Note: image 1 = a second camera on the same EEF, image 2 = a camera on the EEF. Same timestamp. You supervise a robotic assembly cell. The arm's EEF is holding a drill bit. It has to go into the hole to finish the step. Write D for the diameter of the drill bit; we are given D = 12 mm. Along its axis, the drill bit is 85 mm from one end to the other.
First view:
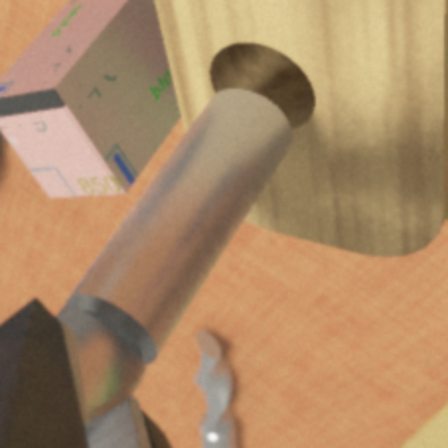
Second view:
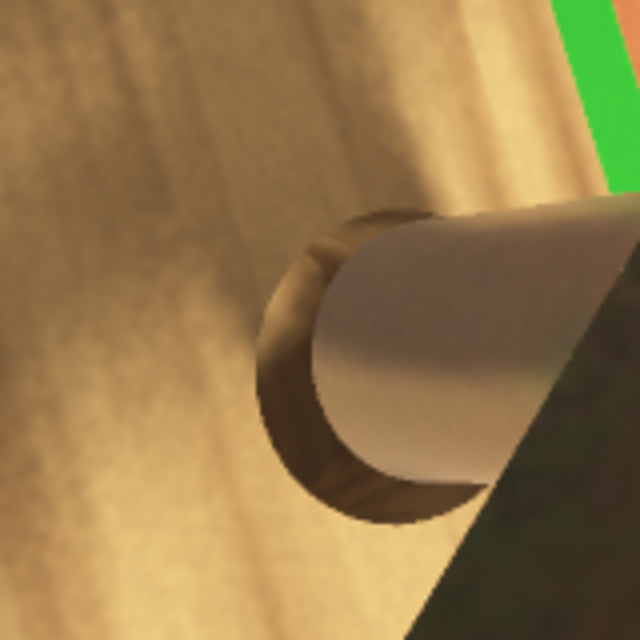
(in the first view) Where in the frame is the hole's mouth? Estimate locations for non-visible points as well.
(261, 88)
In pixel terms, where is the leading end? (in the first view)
(252, 119)
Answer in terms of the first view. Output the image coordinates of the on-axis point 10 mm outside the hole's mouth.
(227, 137)
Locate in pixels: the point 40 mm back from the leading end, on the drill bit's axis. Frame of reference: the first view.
(96, 351)
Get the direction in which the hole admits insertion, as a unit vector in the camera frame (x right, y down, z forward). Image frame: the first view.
[0.55, -0.70, 0.46]
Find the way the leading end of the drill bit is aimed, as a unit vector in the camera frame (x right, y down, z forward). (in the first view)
[0.55, -0.70, 0.46]
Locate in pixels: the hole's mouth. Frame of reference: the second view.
(401, 365)
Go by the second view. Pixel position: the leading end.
(421, 350)
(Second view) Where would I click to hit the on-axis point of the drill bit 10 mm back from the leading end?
(518, 344)
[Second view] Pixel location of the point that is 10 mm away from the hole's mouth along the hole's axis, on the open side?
(494, 361)
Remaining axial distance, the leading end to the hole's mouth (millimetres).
5 mm
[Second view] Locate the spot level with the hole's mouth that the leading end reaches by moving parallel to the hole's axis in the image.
(377, 352)
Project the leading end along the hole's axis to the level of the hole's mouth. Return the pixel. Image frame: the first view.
(268, 95)
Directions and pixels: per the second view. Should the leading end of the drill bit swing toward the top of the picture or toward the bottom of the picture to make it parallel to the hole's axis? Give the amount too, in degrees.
0.0 deg
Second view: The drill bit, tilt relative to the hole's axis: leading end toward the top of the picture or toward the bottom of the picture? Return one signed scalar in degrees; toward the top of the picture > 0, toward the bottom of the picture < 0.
0.0
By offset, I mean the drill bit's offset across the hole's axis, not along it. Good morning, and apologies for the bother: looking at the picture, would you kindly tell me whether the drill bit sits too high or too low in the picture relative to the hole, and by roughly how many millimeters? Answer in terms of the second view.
Too high, by 1 mm
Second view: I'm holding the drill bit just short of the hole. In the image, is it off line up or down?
up
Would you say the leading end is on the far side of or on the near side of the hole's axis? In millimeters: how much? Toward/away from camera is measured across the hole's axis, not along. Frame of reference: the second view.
near side, 1 mm
